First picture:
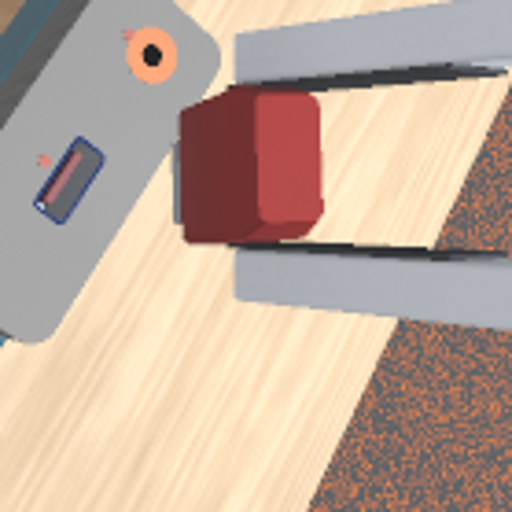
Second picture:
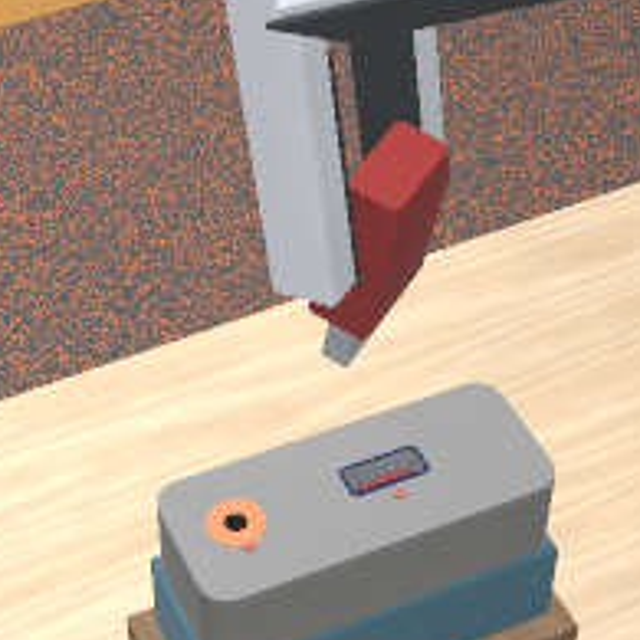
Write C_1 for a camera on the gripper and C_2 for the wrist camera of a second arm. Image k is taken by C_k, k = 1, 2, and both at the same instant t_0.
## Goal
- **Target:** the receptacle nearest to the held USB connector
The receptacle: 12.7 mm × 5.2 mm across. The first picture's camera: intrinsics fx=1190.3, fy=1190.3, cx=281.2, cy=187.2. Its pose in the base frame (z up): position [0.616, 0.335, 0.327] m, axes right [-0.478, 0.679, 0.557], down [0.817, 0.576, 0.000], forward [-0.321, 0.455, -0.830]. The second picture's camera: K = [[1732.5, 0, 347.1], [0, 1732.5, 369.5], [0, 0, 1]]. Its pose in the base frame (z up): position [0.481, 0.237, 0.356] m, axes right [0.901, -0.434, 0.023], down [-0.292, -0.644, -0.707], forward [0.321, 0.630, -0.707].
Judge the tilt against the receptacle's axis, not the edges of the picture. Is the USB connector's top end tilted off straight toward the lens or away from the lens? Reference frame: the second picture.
Toward the lens, 9 degrees.

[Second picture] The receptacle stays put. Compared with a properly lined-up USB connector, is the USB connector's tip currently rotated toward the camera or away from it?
The tip is rotated 9° away from the camera.

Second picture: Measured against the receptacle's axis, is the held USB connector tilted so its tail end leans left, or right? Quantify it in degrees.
Right, 8°

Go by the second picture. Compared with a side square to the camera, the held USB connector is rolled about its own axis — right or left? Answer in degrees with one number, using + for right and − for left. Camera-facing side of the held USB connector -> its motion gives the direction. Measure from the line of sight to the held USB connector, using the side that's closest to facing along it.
-18

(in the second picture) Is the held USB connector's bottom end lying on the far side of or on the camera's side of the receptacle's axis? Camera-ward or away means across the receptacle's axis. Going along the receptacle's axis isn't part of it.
Far side

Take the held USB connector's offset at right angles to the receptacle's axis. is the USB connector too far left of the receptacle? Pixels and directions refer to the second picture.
yes

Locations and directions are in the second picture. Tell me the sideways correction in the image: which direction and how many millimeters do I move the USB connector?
Right, 6 mm

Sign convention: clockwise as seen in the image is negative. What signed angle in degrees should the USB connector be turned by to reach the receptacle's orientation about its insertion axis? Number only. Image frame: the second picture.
-35

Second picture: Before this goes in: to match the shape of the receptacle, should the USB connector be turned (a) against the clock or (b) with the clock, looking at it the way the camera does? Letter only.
b
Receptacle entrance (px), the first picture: (70, 180)
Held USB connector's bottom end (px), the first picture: (186, 183)
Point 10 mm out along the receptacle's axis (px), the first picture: (96, 180)
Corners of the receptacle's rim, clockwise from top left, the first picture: (78, 139), (103, 158), (61, 222), (36, 203)
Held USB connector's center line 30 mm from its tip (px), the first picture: (262, 164)
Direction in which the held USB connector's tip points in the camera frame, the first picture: [-0.38, 0.07, 0.92]
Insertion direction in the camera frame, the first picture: [-0.56, 0.00, 0.83]
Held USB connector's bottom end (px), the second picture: (352, 336)
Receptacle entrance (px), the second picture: (384, 470)
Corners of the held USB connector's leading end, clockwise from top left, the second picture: (359, 303), (384, 317), (346, 369), (320, 354)
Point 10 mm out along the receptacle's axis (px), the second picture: (386, 428)
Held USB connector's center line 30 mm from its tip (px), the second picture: (387, 206)
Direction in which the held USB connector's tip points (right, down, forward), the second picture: [-0.15, 0.58, 0.80]
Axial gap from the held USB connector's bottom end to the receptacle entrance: 26 mm
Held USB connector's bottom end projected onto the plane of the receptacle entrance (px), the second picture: (348, 453)
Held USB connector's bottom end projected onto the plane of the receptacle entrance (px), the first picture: (108, 183)
